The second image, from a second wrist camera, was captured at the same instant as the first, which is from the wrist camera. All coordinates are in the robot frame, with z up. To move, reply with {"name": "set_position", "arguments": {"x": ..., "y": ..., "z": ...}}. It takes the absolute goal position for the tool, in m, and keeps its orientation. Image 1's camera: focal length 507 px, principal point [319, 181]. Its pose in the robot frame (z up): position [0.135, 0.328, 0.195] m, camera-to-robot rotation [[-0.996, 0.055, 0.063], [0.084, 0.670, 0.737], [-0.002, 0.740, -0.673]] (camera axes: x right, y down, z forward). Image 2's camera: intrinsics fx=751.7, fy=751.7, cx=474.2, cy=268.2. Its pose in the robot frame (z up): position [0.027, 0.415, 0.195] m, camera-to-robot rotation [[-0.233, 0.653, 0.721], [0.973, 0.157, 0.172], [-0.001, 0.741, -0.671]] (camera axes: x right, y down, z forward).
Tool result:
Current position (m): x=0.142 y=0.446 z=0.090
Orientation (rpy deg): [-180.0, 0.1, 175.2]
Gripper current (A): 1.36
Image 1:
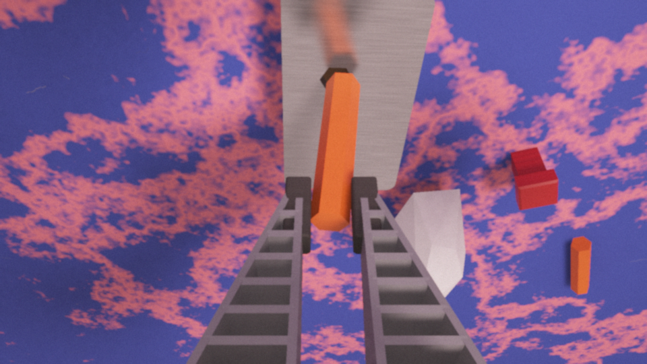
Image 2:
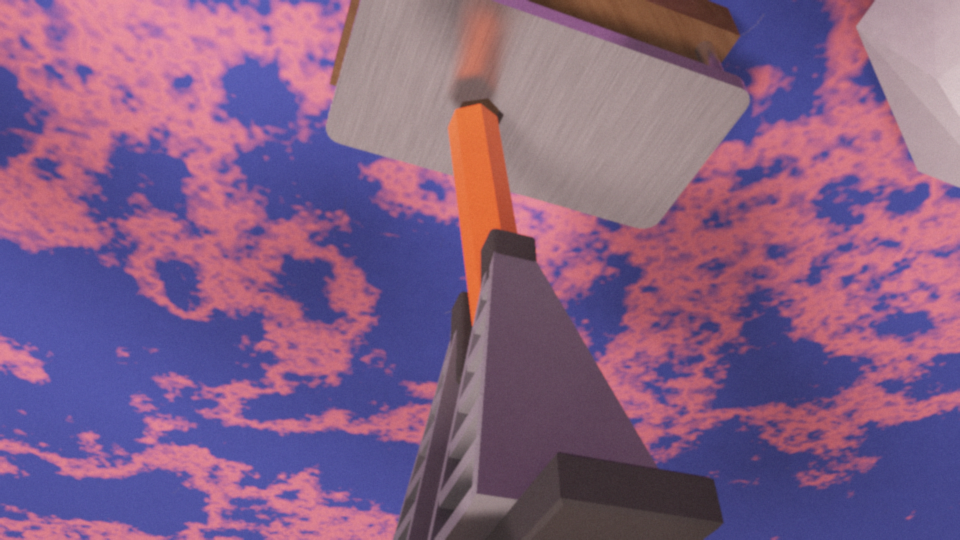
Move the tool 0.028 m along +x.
{"name": "set_position", "arguments": {"x": 0.170, "y": 0.446, "z": 0.090}}

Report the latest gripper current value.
1.36 A

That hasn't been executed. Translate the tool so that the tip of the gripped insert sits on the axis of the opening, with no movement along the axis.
{"name": "set_position", "arguments": {"x": 0.144, "y": 0.448, "z": 0.090}}
